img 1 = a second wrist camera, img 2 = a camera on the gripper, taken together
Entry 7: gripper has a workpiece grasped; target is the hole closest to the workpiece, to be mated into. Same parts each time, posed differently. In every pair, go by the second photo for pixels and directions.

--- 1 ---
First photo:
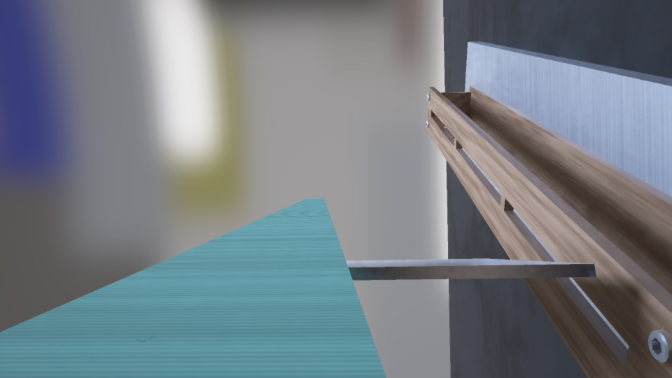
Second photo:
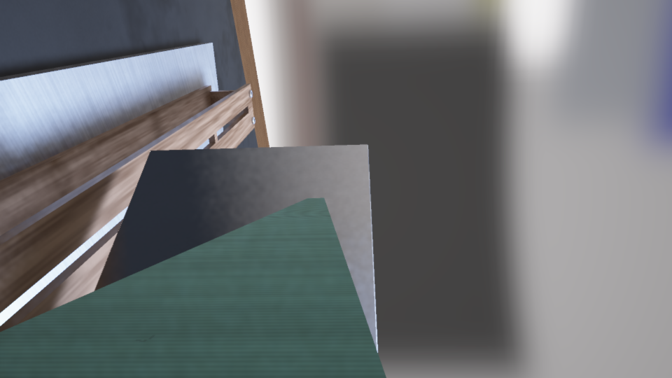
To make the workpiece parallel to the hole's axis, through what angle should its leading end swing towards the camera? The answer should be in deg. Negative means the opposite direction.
0
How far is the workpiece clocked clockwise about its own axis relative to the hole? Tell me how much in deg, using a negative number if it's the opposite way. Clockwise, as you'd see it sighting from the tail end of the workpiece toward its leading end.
-28
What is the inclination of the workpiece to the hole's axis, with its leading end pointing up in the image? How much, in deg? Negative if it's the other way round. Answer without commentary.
0
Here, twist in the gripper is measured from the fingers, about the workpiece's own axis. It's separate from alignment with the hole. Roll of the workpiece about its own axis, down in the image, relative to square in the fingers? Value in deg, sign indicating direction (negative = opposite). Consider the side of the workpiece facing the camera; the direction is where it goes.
28
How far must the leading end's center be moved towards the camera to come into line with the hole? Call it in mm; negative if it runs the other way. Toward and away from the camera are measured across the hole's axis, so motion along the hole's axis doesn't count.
-2.5
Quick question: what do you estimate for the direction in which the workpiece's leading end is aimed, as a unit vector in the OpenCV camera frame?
[-1.00, 0.02, 0.05]

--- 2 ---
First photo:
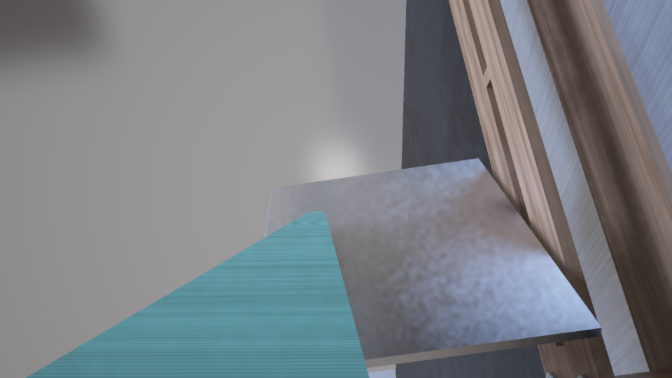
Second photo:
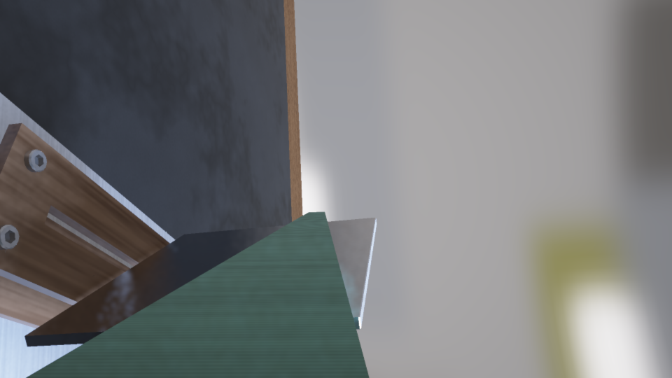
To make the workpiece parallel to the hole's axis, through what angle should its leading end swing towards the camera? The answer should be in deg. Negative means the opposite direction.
0
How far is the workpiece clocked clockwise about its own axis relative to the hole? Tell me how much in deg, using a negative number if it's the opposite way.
-40
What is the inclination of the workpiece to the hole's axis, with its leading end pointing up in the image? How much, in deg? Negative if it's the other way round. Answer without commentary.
-1
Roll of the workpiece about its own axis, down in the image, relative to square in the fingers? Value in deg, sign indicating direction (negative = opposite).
-10
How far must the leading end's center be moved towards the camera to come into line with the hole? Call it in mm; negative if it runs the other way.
-7.6
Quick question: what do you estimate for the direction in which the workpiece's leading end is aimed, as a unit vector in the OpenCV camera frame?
[-0.98, 0.10, 0.14]

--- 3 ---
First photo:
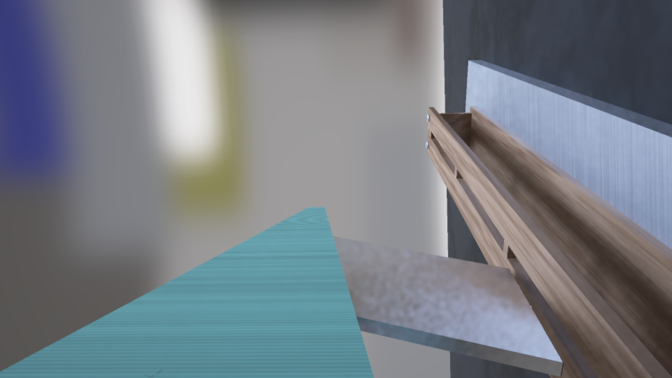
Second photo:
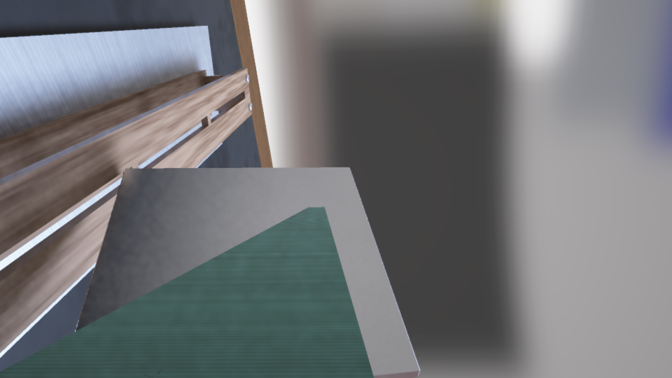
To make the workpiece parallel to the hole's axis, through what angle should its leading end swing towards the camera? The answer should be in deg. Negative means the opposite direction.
-15
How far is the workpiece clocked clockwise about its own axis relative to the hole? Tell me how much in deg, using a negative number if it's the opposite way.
-17
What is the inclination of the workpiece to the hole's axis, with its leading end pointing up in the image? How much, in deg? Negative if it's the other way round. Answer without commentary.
-1
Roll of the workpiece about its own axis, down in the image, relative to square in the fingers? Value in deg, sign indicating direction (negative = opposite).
18
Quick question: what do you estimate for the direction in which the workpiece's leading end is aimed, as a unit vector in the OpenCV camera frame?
[-0.98, 0.01, -0.21]

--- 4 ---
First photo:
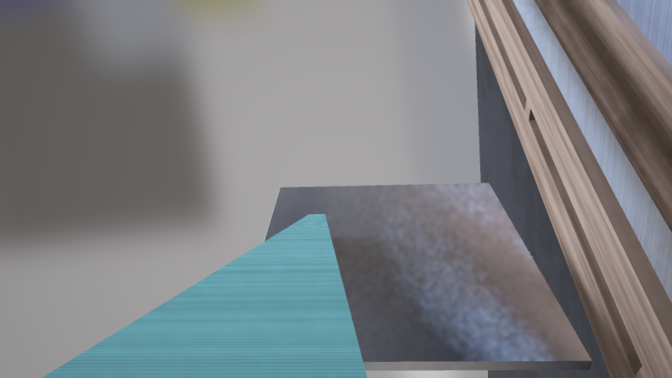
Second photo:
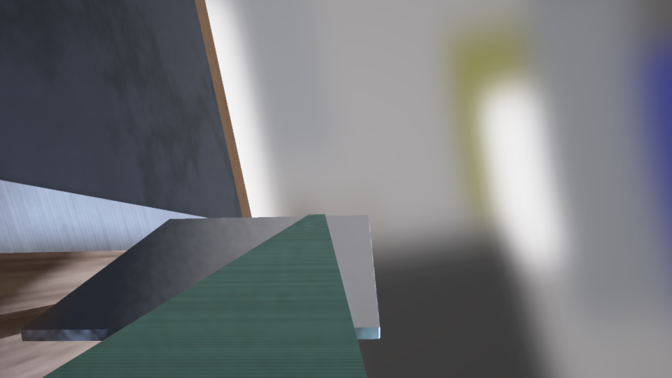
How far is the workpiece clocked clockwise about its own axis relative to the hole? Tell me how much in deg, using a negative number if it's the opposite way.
-20
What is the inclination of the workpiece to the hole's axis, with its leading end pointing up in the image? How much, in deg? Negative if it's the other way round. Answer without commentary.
8
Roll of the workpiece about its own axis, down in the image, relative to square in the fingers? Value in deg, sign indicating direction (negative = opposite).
-7
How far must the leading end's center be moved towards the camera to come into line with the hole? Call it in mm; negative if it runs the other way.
-2.4
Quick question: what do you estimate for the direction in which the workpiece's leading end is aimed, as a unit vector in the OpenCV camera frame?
[-1.00, 0.02, 0.05]
